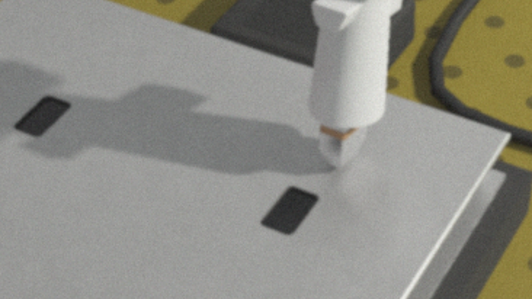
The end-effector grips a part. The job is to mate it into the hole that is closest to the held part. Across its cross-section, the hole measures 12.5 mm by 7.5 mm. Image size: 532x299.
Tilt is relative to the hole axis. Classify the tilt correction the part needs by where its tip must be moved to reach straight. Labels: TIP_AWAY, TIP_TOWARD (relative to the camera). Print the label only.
TIP_AWAY
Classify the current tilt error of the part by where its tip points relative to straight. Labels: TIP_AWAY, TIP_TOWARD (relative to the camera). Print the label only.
TIP_TOWARD
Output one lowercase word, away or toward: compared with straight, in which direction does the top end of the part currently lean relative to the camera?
away
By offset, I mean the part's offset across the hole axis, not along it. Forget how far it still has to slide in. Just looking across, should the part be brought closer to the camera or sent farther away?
closer
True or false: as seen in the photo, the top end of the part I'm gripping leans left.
False
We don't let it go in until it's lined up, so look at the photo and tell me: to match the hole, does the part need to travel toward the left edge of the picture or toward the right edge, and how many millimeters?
Toward the left edge, 11 mm
